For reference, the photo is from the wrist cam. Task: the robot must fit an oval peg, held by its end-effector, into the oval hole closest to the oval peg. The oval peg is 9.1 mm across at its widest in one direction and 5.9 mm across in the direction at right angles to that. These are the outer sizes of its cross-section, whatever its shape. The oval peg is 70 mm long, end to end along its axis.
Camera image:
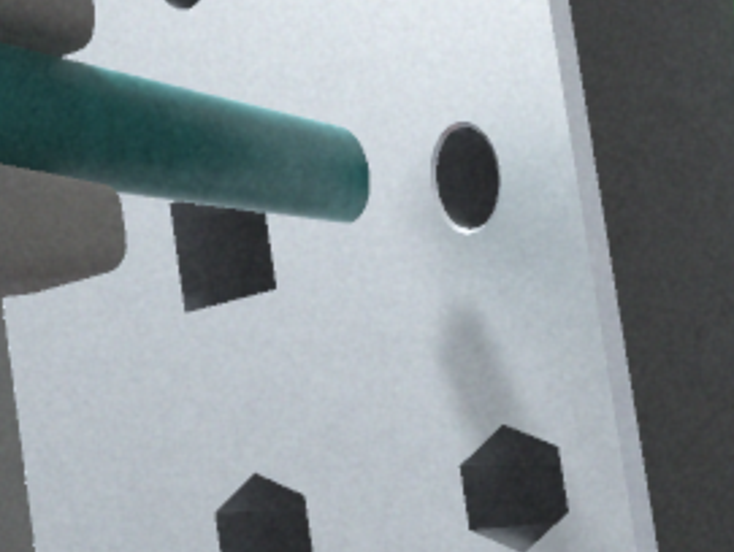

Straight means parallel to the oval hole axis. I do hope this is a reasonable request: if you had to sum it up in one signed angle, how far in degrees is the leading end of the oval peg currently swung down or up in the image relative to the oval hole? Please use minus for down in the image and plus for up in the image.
+2°
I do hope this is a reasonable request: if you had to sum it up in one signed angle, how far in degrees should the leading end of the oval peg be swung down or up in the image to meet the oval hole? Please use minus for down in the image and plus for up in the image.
-2°
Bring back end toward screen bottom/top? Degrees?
Toward screen top, 2°
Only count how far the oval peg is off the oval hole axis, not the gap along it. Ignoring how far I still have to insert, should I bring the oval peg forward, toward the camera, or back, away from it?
I should bring it forward.
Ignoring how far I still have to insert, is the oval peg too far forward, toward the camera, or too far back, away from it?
It's too far back.
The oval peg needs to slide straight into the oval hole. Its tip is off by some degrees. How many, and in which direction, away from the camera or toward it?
7 degrees, away from the camera.
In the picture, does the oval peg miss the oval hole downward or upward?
It misses downward in the picture.
